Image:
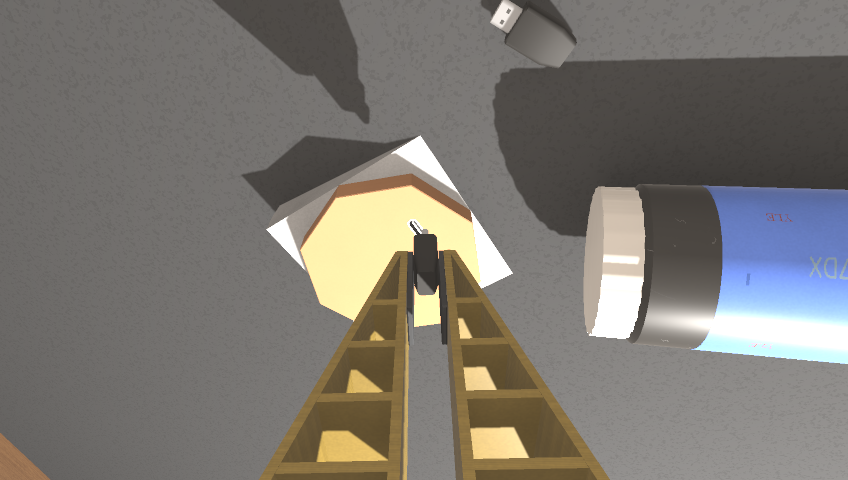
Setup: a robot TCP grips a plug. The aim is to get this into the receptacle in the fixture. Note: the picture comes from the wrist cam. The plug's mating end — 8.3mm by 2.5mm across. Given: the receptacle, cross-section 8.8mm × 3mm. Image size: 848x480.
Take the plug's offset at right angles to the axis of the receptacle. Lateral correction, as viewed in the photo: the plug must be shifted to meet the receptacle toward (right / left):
Left

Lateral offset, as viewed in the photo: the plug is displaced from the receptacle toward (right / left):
Right

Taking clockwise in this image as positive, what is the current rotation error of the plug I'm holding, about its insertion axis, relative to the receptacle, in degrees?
+31°

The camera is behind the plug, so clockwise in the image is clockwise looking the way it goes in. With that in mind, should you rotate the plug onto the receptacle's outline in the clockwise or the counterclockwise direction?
Rotate it in the counterclockwise direction.

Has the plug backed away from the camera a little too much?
No

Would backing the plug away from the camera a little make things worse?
No

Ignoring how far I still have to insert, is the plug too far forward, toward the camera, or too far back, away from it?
It's too far forward.
